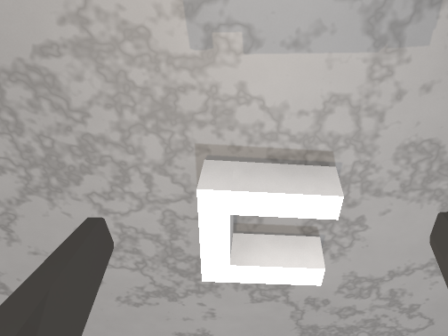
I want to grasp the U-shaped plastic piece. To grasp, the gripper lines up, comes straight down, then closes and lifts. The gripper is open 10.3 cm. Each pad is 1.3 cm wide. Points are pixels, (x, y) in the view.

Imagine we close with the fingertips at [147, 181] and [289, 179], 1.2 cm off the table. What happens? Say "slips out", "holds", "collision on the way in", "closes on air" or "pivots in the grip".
collision on the way in
